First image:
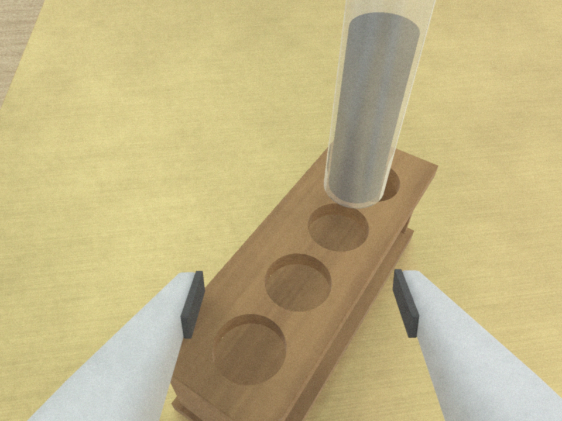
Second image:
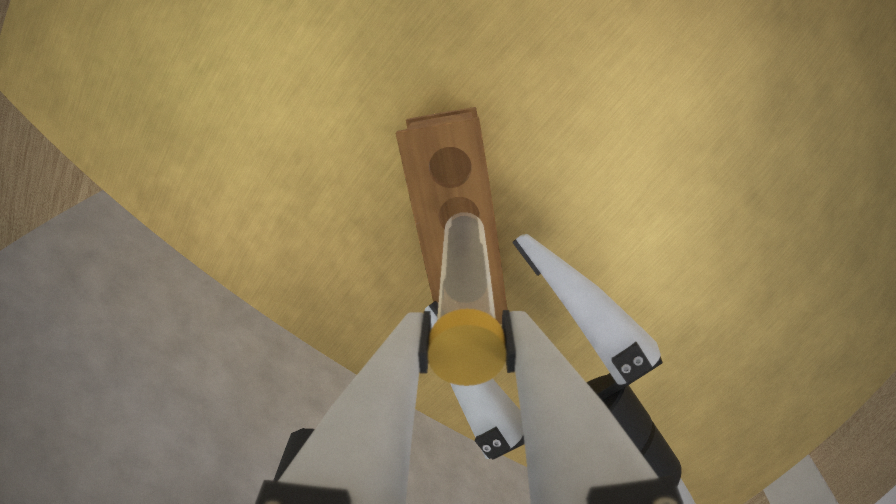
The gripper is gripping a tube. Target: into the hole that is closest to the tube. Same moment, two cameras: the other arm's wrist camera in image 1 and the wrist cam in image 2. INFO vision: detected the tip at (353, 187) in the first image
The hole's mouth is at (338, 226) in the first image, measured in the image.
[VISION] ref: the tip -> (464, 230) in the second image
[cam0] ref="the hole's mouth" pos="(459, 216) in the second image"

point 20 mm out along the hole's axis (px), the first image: (343, 192)
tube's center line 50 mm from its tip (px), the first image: (377, 62)
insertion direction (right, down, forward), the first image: [0.00, 0.65, 0.76]
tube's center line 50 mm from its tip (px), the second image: (465, 273)
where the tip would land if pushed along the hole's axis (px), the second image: (464, 214)
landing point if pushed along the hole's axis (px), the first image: (345, 228)
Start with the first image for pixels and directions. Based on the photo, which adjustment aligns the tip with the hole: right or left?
left
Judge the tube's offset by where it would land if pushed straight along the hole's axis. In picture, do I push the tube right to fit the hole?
No
